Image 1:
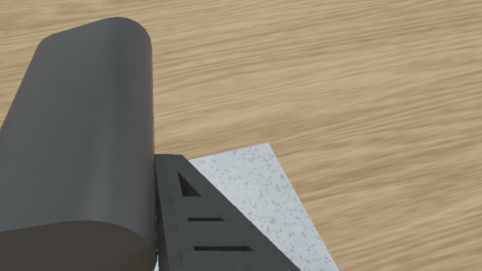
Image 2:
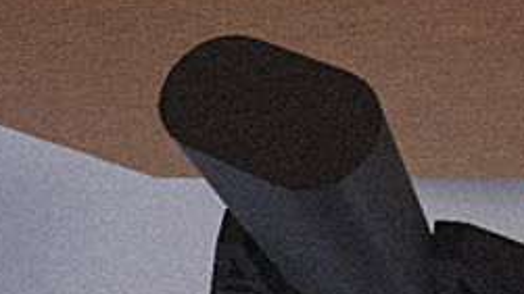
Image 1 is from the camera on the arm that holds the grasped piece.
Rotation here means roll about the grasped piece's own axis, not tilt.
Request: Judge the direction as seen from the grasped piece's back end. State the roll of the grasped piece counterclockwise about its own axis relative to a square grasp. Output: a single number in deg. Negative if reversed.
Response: 19
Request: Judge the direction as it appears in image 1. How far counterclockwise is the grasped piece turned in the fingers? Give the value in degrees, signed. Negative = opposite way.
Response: 19
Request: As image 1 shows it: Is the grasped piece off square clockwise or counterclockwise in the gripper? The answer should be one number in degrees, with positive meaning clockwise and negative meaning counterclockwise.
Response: -19
